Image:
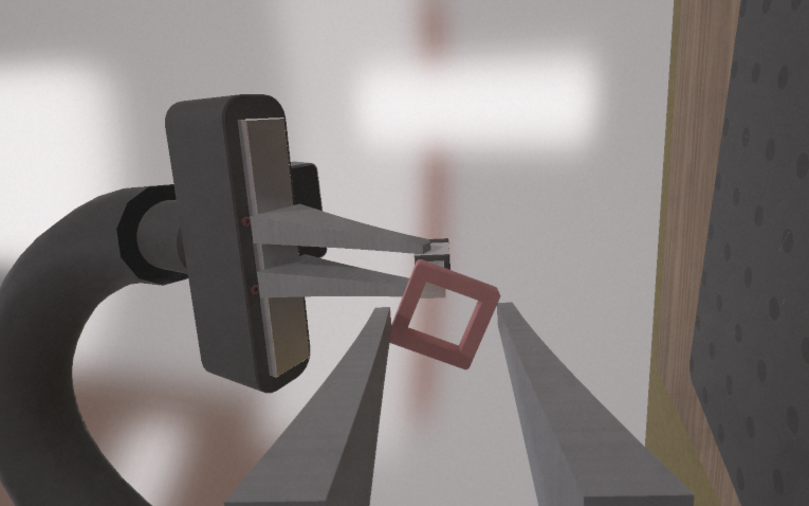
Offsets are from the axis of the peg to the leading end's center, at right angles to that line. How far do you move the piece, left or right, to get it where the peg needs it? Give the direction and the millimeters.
3 mm left

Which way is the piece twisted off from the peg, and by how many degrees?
Clockwise, 24°

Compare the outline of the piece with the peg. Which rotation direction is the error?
Clockwise

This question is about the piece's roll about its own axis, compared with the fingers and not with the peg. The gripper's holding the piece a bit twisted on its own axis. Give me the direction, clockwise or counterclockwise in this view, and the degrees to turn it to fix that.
Counterclockwise, 24°

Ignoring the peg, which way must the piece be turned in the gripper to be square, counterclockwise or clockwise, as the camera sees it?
It must be turned counterclockwise in the gripper.

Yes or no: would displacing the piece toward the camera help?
No
